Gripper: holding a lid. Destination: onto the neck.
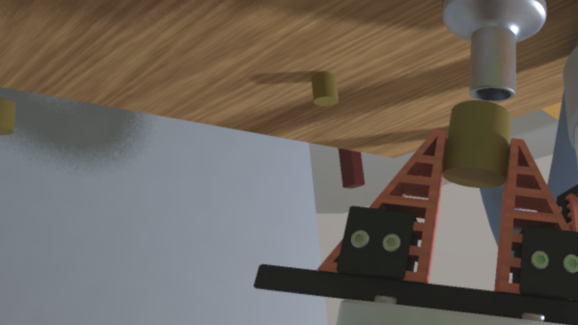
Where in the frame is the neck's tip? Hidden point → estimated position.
(492, 94)
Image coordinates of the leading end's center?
(481, 114)
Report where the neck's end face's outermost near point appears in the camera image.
(492, 86)
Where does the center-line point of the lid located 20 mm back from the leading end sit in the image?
(474, 175)
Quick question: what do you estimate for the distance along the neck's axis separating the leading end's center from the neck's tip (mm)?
6.5 mm
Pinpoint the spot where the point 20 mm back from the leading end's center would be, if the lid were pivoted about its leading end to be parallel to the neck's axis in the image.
(479, 178)
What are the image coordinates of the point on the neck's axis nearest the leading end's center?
(491, 114)
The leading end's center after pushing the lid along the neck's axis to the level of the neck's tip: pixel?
(481, 94)
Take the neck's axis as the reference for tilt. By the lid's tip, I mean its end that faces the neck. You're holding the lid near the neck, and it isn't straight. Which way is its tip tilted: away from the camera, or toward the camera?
away
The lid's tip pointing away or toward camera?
away
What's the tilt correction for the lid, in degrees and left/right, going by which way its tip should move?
4° left
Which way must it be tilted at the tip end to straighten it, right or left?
left
